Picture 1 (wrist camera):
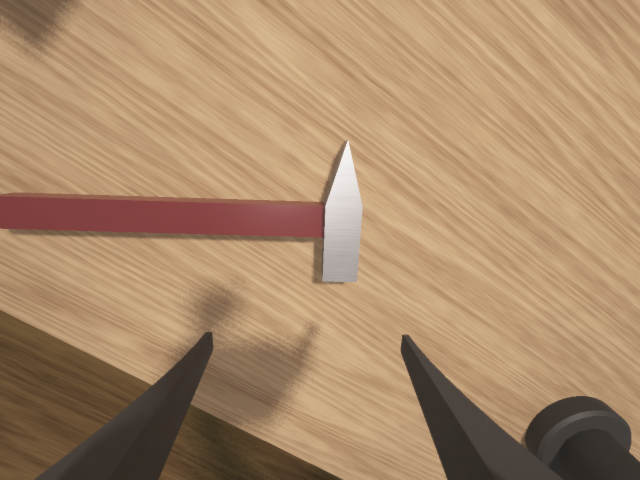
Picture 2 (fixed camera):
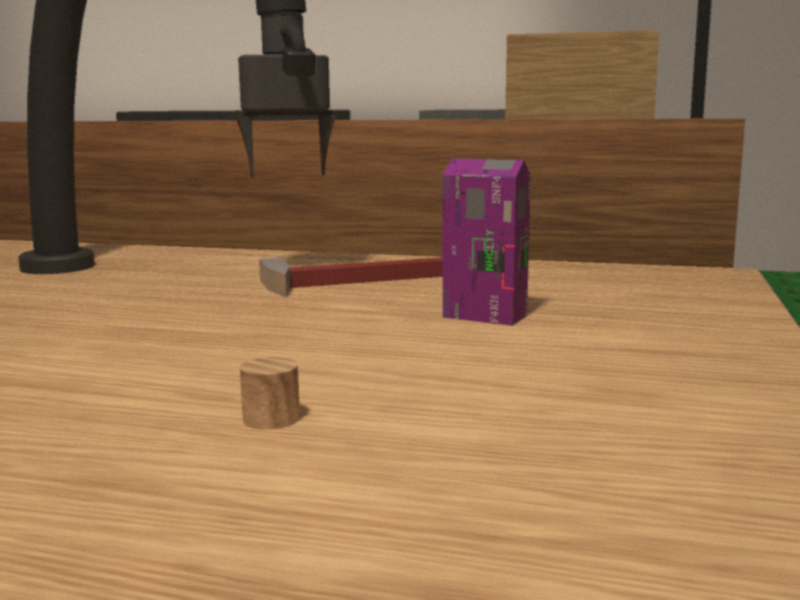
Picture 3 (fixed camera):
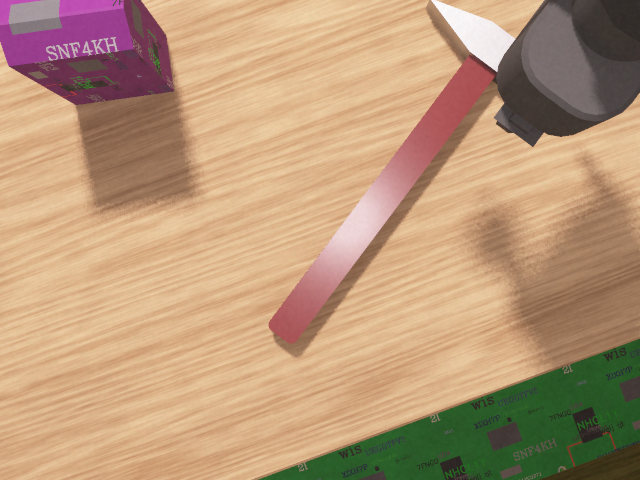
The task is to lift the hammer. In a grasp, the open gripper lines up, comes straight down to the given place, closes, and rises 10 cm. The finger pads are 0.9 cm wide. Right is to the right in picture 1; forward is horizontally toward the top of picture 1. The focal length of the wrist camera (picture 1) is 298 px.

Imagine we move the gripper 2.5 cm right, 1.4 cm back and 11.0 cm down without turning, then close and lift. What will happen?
It's held firmly, and lifts cleanly.
